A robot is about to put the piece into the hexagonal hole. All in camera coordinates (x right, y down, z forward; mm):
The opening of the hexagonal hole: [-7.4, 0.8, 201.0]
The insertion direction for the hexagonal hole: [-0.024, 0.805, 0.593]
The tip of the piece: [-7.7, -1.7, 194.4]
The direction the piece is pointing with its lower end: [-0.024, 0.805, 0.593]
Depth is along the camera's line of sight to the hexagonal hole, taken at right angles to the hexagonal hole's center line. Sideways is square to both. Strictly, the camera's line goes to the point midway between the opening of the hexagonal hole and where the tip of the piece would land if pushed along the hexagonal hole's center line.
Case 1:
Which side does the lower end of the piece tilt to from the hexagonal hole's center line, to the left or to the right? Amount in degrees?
0°
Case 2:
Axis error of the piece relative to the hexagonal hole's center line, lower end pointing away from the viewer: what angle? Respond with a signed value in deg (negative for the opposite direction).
0
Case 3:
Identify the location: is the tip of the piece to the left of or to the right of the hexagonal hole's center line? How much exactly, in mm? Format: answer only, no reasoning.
0.5 mm left
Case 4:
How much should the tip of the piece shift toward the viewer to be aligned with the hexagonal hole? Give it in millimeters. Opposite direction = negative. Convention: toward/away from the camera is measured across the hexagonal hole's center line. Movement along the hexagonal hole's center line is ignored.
-3.8
